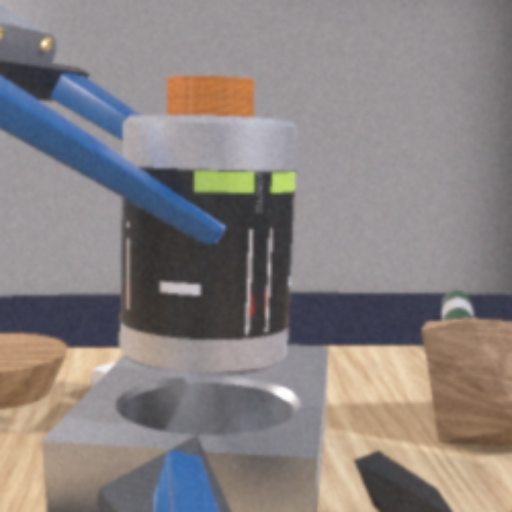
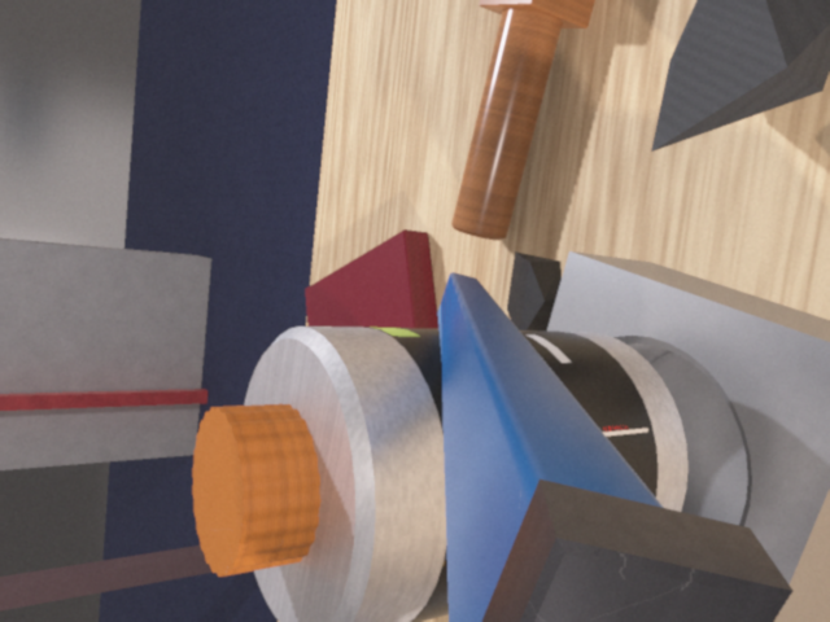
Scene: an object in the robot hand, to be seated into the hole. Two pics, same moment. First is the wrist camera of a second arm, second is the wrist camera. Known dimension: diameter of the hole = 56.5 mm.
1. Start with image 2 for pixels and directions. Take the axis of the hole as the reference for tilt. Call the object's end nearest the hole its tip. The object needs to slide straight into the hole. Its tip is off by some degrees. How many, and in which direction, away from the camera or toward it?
2.1 degrees, toward the camera.
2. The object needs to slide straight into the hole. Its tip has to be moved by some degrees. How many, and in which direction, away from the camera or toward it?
2.1 degrees, away from the camera.
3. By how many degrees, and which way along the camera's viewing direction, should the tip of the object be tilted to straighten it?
2.1° away from the camera
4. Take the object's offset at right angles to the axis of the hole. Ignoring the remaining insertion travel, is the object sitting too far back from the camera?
No.
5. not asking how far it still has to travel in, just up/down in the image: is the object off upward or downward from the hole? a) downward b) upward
b
